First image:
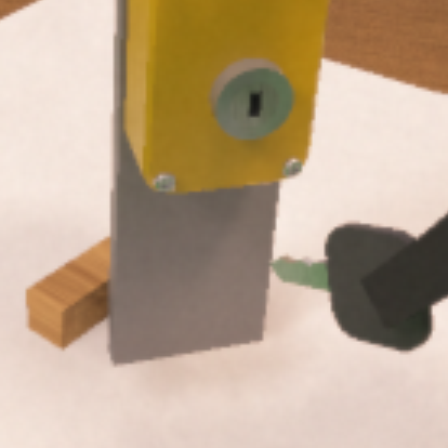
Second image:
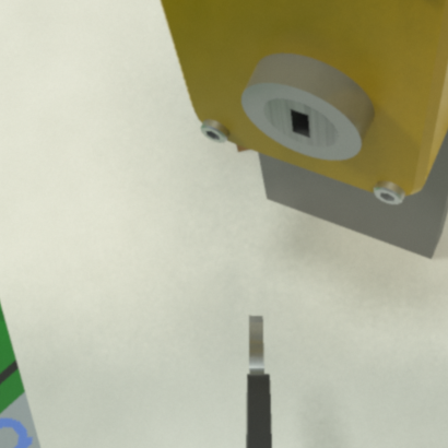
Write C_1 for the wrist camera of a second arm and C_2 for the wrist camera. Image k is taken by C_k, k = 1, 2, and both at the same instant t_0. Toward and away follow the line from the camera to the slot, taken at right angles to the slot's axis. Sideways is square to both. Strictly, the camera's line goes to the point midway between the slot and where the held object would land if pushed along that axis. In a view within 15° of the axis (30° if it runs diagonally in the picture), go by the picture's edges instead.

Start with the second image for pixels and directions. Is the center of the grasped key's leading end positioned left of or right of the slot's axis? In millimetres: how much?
right, 7.1 mm
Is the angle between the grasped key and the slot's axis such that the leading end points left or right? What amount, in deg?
left, 19 degrees
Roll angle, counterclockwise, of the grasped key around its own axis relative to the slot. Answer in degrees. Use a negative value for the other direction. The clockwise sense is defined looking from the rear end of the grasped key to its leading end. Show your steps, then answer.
Across its leading end, its midline runs from (248, 319) to (262, 319)
Matched to the slot, that would run from (248, 319) to (262, 318)
So it's rolled about 1° clockwise
Answer: -1
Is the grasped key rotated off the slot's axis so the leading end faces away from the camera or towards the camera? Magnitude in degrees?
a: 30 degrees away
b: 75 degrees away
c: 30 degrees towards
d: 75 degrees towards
a
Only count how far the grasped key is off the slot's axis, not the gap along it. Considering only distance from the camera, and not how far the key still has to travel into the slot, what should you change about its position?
Move it closer to the camera
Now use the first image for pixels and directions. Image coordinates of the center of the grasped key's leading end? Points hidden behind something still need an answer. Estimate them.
(275, 264)
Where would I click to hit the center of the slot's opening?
(255, 104)
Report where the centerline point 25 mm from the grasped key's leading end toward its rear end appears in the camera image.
(353, 280)
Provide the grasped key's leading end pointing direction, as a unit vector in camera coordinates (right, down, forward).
[-0.69, -0.02, 0.72]
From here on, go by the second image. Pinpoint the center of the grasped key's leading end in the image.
(255, 319)
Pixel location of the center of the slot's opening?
(300, 123)
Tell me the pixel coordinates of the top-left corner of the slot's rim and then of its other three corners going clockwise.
(290, 108), (308, 114), (310, 137), (292, 131)
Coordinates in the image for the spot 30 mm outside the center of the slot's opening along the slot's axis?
(220, 291)
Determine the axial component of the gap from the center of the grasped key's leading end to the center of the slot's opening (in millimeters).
24.2 mm
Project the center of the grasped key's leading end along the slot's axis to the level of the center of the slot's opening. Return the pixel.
(307, 206)
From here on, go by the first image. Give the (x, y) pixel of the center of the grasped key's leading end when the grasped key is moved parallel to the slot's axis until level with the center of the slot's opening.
(245, 207)
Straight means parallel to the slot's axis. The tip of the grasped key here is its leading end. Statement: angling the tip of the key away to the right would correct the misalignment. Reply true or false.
true
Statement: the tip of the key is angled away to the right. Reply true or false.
false
